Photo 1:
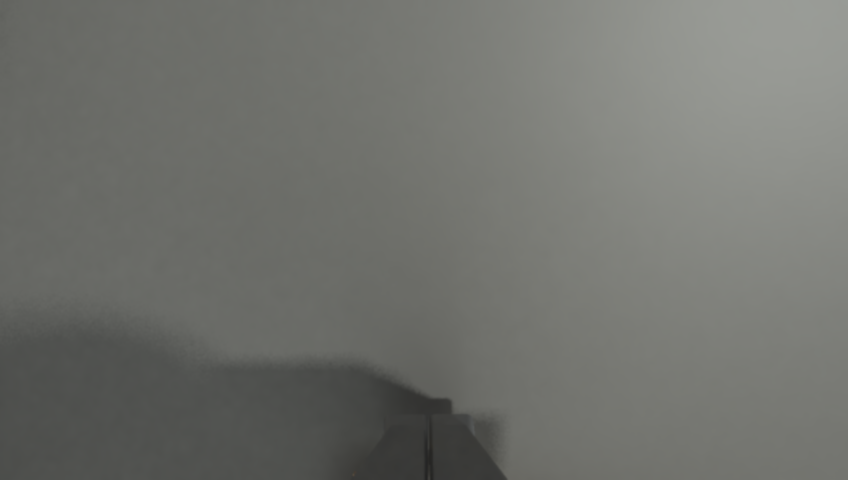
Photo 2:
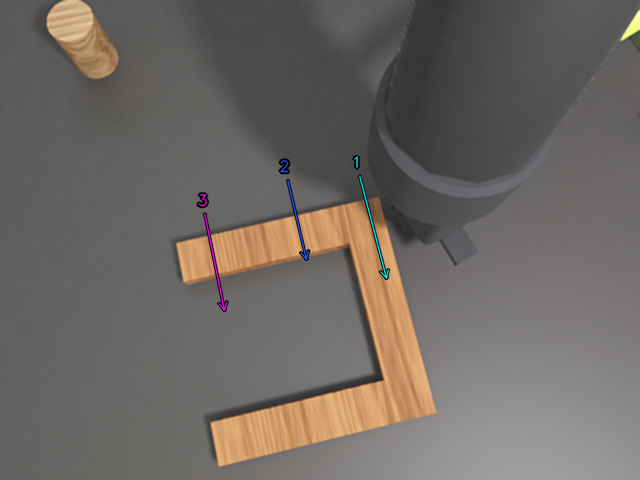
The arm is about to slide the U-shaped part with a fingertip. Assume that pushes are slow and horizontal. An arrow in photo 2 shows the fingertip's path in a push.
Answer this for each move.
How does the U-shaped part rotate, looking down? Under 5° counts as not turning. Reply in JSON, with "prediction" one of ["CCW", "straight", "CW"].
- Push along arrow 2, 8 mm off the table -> {"prediction": "straight"}
